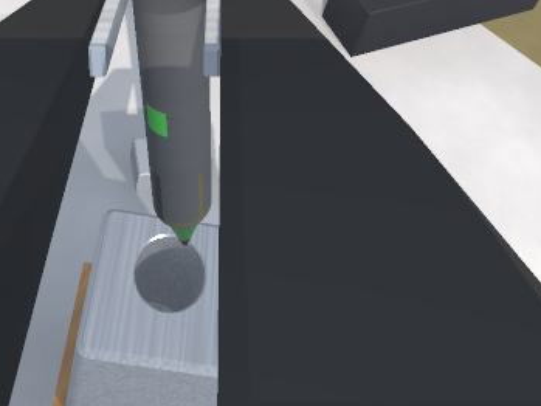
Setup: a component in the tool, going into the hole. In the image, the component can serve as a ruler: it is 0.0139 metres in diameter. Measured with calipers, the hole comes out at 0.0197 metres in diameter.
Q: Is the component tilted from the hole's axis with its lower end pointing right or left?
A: Right
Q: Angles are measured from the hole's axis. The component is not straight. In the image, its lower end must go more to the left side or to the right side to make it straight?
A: left
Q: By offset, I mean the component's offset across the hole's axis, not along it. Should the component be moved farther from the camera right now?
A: Yes
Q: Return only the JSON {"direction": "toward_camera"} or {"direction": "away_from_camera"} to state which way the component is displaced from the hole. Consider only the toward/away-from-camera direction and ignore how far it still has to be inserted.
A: {"direction": "toward_camera"}
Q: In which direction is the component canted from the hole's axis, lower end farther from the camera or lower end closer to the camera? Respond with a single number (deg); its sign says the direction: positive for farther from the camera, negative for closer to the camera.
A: +3
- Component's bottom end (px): (185, 242)
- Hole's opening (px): (170, 271)
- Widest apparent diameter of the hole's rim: 75 px
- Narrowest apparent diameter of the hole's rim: 70 px
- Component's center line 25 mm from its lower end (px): (181, 186)
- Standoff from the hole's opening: 24.4 mm
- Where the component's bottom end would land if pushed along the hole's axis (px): (170, 289)
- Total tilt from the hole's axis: 11 degrees
